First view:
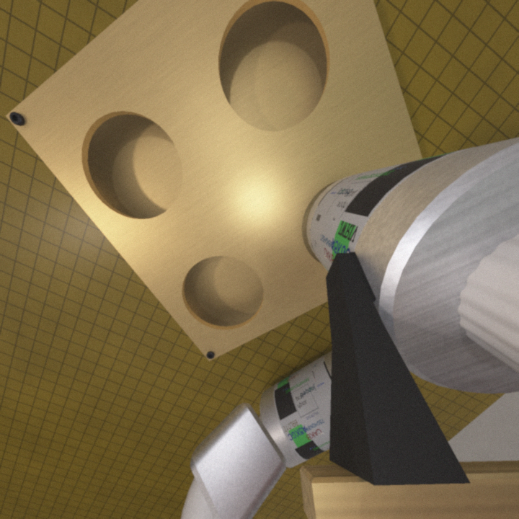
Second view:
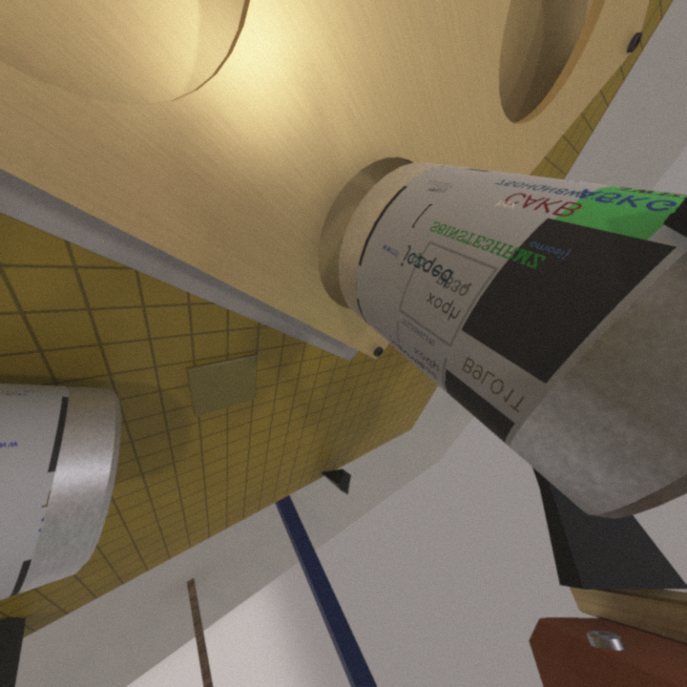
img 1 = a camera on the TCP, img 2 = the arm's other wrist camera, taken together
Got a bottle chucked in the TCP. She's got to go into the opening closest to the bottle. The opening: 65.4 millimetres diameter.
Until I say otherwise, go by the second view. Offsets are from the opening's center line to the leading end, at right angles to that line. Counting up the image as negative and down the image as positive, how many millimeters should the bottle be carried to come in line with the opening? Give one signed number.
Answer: +1.1 mm

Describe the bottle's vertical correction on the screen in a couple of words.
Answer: Move it down

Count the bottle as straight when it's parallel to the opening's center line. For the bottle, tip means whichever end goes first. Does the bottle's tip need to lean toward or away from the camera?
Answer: It needs to lean toward the camera.

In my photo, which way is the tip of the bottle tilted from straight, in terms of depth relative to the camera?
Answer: Away from the camera

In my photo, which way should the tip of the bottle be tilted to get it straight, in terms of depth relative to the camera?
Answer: Toward the camera

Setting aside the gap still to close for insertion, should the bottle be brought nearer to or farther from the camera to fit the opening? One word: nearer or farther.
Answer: nearer

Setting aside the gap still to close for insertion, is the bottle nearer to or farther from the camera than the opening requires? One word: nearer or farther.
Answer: farther

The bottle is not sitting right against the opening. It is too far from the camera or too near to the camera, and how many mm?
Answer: Too far from the camera, by 1.3 mm.
